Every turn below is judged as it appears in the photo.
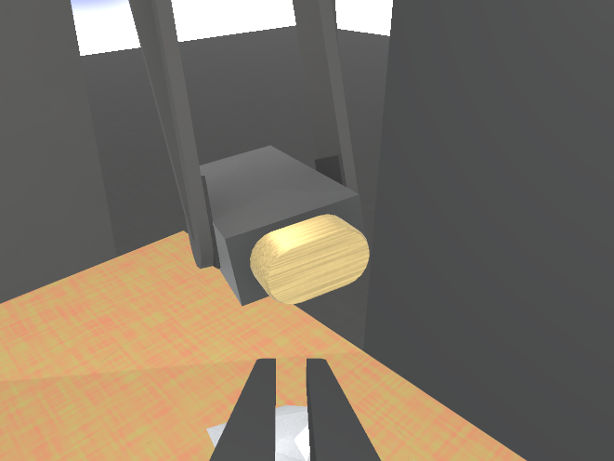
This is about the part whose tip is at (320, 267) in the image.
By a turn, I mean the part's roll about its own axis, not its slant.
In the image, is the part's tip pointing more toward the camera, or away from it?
Toward
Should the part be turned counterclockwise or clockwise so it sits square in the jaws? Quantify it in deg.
Clockwise, 8°
